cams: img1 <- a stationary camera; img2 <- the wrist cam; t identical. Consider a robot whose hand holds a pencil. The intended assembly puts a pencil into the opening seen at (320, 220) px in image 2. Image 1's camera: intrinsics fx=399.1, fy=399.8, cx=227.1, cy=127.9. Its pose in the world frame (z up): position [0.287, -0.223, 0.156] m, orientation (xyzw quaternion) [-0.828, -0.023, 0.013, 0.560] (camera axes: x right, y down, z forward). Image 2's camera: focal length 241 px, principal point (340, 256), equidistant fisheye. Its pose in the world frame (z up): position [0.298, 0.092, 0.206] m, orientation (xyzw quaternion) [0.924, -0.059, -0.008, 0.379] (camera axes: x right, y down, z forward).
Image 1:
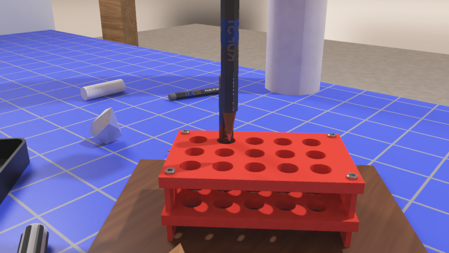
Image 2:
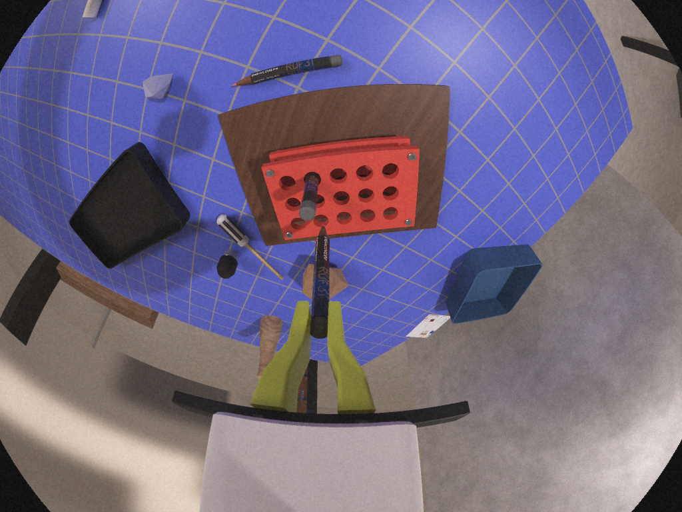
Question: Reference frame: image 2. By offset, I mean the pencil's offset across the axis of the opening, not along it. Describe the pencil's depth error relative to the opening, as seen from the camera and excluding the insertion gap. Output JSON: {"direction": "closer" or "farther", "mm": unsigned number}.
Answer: {"direction": "closer", "mm": 7.2}

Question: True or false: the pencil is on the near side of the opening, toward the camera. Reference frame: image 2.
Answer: True

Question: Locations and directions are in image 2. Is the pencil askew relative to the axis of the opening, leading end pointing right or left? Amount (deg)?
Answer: 0°

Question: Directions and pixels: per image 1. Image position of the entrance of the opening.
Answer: (222, 166)

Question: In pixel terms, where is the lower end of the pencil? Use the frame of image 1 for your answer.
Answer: (229, 140)

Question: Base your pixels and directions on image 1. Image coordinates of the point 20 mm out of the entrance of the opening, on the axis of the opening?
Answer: (222, 134)

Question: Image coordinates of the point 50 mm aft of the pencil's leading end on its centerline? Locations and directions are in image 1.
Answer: (229, 53)

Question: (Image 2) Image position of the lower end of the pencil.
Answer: (323, 223)

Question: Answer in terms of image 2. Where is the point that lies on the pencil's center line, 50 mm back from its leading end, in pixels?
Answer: (321, 275)

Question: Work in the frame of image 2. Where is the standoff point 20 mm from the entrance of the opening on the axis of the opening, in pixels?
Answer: (320, 237)

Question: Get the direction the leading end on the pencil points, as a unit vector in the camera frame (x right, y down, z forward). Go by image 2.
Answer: [-0.03, -0.70, 0.71]

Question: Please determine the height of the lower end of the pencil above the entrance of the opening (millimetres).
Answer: 13.2 mm

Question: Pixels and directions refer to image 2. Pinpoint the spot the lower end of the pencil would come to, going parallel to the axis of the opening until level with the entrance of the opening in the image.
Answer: (323, 213)

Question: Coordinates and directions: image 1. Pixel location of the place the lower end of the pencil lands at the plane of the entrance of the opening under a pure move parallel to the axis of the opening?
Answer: (229, 161)
